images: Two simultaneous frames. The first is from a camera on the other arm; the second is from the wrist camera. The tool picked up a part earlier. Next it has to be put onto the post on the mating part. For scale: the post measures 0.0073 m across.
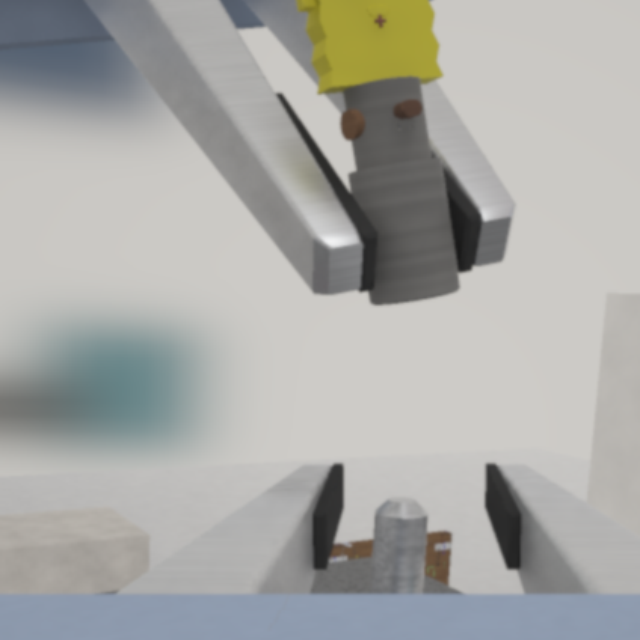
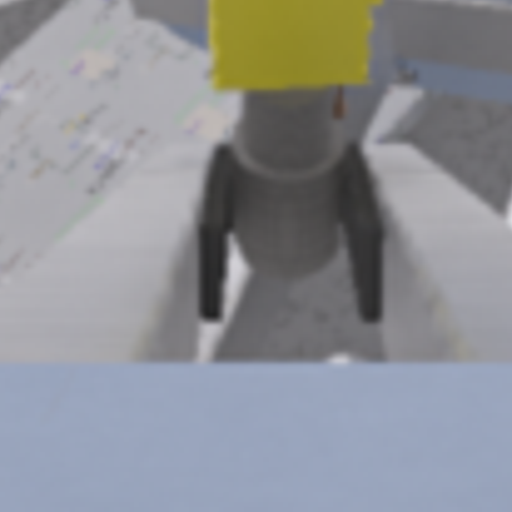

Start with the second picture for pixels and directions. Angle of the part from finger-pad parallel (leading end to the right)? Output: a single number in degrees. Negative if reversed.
0
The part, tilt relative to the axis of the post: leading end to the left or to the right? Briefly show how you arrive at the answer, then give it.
Leading end at (287, 239)
30 mm back along its center line: (289, 47)
If it were straight, that would be at (215, 55)
The difference has a component of 72.3 px to the right
At about 10.07 px/mm, that's 72.3 / 10.07 = 7.2 mm
Its top leans asin(7.2 / 30) = 14° that way, so its leading end points to the left
So: left
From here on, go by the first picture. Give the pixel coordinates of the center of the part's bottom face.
(415, 297)
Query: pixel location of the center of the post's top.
(402, 499)
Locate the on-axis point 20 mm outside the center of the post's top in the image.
(412, 353)
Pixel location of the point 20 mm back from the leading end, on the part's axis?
(390, 140)
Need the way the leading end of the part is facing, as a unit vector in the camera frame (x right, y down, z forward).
[0.16, 0.96, 0.24]
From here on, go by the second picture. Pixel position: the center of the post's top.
(339, 370)
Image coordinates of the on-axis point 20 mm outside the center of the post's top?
(302, 277)
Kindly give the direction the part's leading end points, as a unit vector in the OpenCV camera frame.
[0.00, 0.70, 0.71]
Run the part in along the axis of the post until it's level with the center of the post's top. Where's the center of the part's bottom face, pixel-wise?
(339, 370)
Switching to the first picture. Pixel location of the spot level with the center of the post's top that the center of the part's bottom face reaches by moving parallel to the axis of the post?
(401, 499)
